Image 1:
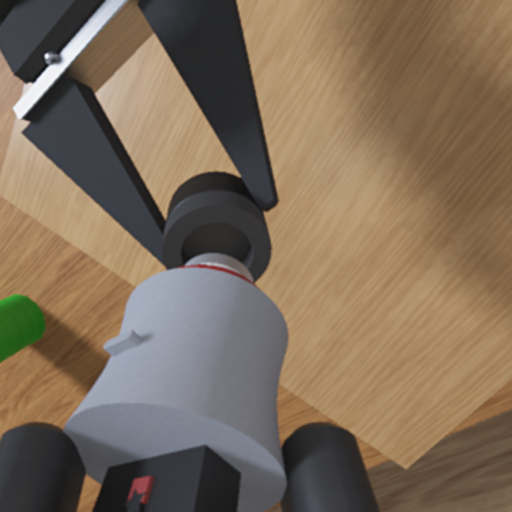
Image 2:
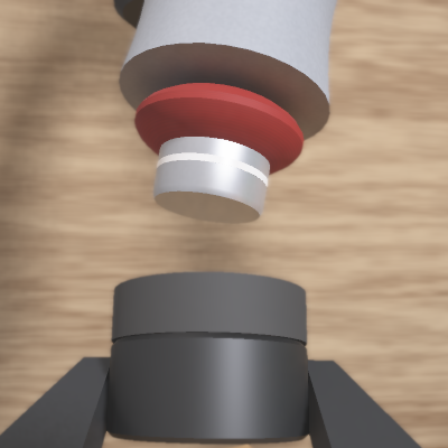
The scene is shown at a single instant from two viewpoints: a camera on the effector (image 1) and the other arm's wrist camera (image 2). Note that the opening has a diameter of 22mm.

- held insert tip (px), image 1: [217, 282]
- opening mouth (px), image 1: [216, 254]
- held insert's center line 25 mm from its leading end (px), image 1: [200, 351]
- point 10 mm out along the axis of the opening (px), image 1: [217, 274]
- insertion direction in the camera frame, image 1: [0.00, -0.64, 0.77]
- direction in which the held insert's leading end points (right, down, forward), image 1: [0.18, -0.63, 0.76]
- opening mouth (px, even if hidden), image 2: [210, 295]
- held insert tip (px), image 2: [207, 208]
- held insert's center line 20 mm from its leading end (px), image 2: [224, 104]
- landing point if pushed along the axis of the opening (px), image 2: [205, 293]
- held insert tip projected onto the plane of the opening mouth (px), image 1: [215, 250]

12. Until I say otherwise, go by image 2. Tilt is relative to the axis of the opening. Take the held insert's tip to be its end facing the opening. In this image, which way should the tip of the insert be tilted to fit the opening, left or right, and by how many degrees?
Right, 8 degrees

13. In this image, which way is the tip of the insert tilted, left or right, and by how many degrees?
Left, 8 degrees

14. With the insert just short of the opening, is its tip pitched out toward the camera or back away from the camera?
Back away from the camera

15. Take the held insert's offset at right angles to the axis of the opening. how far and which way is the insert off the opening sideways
1 mm left

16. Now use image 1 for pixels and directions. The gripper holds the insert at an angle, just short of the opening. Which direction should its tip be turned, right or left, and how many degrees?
Left, 10 degrees

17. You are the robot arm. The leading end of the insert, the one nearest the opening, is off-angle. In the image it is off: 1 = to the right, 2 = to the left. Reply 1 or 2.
1

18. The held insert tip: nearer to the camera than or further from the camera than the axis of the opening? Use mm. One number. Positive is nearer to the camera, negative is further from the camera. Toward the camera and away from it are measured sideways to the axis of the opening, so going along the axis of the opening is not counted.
2
